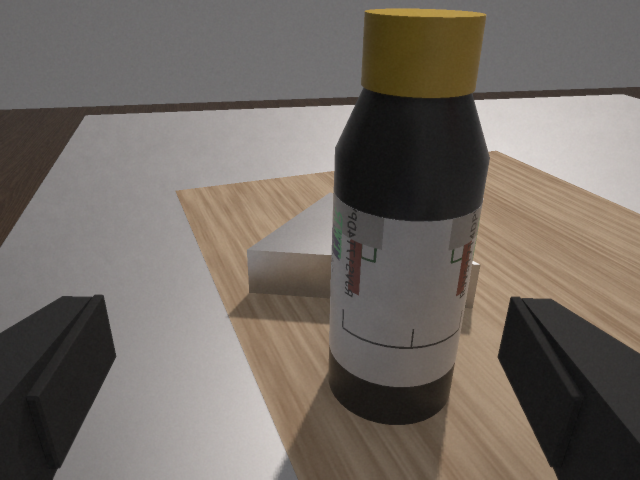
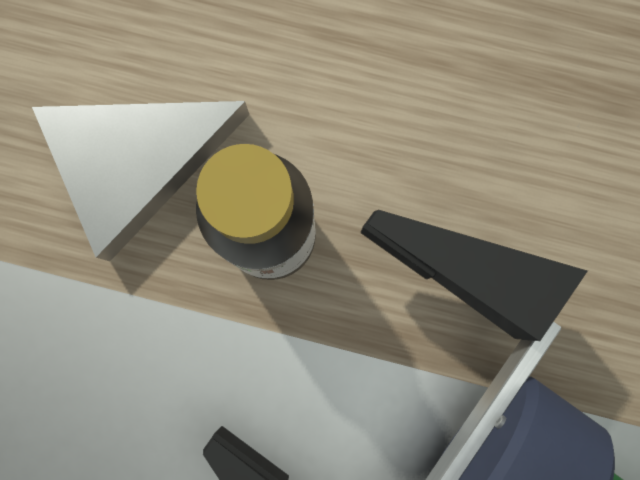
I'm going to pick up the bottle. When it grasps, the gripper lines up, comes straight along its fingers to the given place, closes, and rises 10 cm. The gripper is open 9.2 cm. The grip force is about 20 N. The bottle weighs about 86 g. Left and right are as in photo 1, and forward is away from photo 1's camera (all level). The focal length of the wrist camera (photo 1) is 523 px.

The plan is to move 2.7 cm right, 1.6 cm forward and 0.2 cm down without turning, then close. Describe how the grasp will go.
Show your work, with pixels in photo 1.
Open fingertips: [236, 297] and [584, 298]
Their height above the table: 4.4 cm
Way in: clear.
The fingers overlap it by 0.2 cm from their tips.
They meet a corner or a slope.
That's too steep for friction to hold.
Answer: It slips out as the fingers close.
